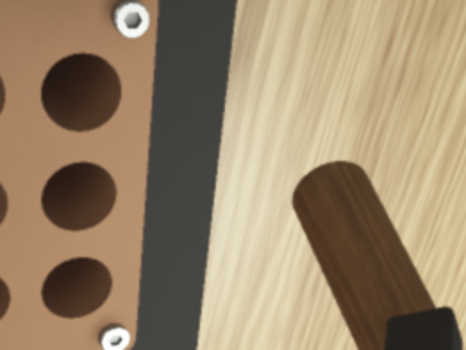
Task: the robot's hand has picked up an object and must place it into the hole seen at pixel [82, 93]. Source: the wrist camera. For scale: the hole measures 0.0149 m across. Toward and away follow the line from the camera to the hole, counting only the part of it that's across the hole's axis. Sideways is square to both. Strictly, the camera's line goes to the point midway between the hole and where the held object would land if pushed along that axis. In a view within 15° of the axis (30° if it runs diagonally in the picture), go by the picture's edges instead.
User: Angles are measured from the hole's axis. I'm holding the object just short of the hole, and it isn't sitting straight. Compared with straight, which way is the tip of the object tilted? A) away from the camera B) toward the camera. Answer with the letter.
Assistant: B

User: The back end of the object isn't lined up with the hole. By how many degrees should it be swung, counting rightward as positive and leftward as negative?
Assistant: +16°

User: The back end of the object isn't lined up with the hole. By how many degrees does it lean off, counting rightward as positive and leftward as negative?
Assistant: -16°

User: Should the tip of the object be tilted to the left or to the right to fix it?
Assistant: The tip should be tilted to the left.

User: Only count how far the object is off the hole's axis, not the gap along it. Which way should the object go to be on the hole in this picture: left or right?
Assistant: left

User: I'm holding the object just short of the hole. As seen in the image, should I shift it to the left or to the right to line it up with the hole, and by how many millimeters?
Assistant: To the left, 19.1 mm

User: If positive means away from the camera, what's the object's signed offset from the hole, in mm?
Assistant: +21.2 mm

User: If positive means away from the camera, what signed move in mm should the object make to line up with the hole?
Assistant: -21.2 mm

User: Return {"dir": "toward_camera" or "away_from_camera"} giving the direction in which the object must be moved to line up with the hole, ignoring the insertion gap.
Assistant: {"dir": "toward_camera"}
